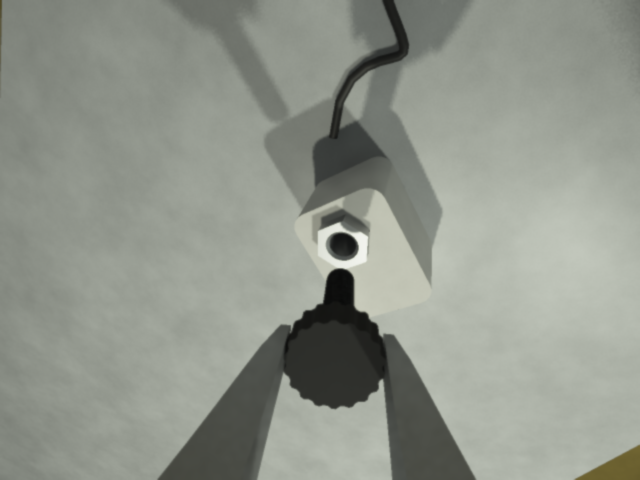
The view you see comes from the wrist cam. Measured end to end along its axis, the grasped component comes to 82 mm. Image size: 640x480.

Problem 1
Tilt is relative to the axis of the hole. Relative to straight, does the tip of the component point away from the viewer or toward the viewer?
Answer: away
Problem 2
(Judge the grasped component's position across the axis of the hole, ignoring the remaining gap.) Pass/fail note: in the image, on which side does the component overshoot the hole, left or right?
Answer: Right
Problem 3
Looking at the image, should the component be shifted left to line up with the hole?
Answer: Yes
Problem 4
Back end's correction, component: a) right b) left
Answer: b
